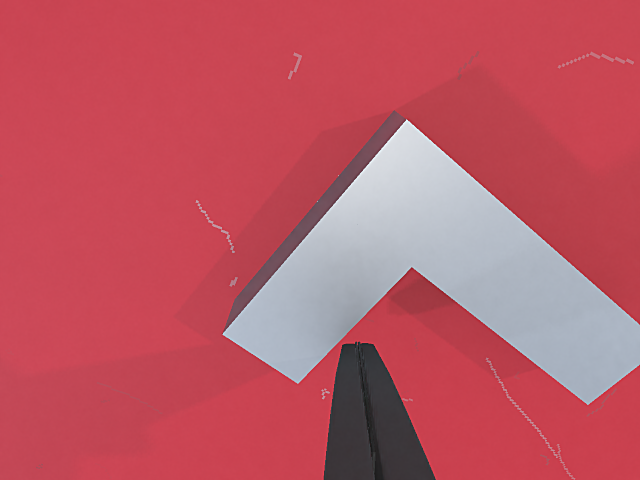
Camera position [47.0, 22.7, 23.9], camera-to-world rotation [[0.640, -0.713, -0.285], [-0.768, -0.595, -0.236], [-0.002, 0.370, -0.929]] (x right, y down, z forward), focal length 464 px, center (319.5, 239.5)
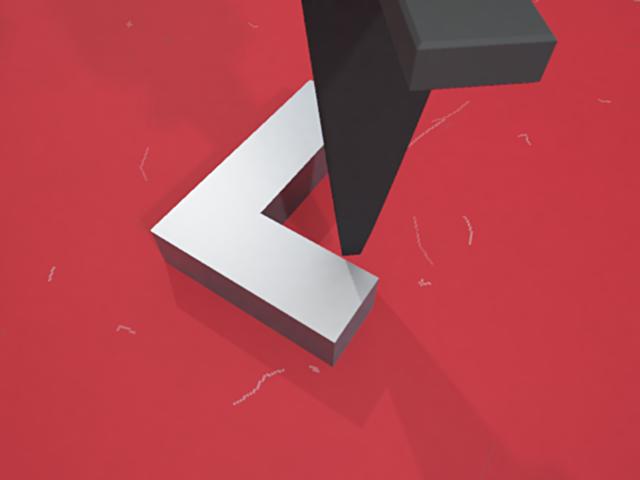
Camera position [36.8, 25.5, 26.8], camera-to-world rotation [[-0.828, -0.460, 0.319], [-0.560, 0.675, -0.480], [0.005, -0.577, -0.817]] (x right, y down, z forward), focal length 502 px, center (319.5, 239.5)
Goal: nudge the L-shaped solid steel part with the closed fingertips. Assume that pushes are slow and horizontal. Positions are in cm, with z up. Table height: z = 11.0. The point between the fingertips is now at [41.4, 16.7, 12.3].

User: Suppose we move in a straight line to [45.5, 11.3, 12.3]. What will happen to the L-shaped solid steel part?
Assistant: It slides, and turns counterclockwise by about 10° (seen from above).

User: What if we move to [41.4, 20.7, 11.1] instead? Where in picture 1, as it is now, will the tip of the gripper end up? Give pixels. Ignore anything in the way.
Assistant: [255, 255]

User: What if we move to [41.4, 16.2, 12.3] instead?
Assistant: [369, 359]

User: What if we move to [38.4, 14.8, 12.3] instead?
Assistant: [339, 441]
